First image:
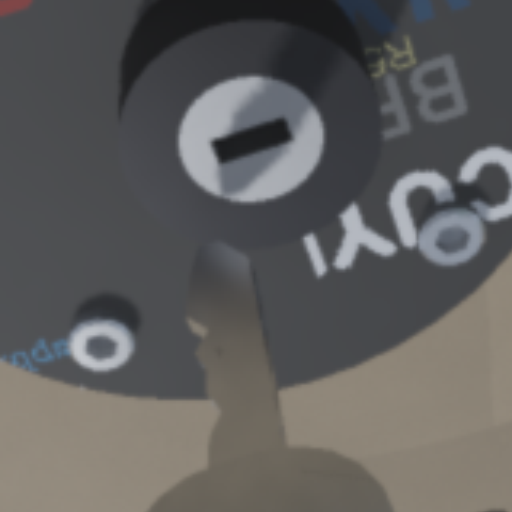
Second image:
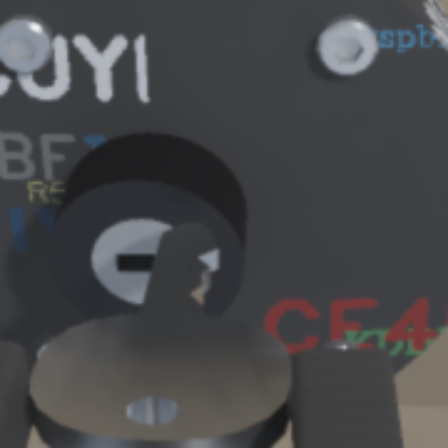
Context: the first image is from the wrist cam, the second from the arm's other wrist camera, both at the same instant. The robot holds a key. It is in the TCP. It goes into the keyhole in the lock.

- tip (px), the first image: (212, 251)
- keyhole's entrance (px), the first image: (251, 140)
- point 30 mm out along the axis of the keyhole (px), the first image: (281, 365)
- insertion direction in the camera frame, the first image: [-0.02, -0.45, 0.89]
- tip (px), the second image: (194, 231)
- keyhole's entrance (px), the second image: (145, 263)
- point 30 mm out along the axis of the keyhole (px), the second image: (113, 445)
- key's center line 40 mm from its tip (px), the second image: (153, 431)
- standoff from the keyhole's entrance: 4 mm
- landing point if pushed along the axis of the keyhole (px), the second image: (196, 212)
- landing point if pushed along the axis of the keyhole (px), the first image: (211, 227)

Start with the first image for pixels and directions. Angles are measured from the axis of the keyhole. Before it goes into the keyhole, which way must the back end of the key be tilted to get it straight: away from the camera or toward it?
The back end must be tilted 11° toward the camera.

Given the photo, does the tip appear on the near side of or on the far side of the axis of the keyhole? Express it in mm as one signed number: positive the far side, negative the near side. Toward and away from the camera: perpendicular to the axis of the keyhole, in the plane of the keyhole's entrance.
9

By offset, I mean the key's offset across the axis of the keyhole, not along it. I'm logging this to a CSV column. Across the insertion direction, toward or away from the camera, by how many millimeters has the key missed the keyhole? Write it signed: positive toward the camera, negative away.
-9

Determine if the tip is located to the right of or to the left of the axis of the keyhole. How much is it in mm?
left, 4 mm

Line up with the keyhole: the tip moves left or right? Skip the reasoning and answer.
right

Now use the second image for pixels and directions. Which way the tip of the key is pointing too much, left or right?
It points too much to the right.

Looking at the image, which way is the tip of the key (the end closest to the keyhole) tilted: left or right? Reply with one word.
right
